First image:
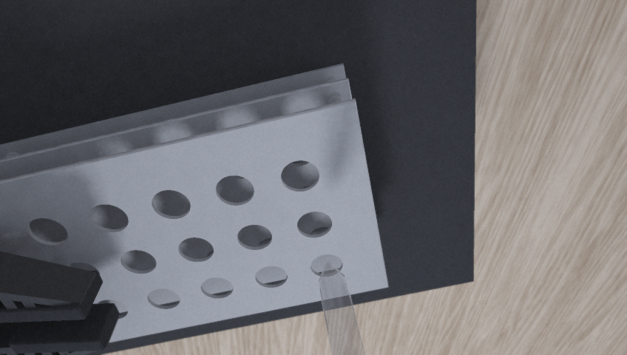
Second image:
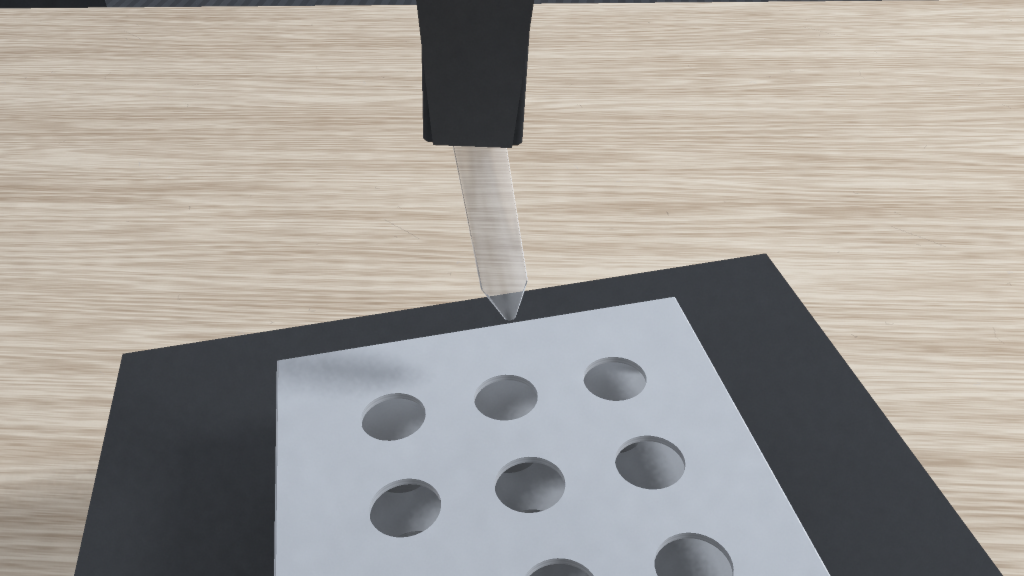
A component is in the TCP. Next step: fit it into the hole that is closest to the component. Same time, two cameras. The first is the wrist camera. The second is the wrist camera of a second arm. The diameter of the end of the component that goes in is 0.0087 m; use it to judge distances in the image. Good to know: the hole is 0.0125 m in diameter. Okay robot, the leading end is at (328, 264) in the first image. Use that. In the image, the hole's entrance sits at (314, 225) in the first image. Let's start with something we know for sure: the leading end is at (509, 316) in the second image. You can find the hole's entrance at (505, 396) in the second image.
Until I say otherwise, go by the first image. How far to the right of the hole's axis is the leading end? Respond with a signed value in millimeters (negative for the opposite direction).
3
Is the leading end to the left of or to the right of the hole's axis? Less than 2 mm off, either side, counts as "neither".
Right
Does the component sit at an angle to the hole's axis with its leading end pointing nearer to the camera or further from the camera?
Further
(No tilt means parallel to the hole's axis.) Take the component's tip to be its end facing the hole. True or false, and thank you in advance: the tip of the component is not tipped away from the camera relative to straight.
False
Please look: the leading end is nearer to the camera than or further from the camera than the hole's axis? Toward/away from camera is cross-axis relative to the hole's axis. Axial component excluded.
Further
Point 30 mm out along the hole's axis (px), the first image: (321, 293)
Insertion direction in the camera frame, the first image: [-0.07, -0.59, 0.81]
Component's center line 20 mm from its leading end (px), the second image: (493, 224)
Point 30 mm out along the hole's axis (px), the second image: (498, 274)
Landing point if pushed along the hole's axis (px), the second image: (513, 385)
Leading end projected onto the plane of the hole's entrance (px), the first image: (323, 227)
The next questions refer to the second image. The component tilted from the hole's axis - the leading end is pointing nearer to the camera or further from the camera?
Nearer
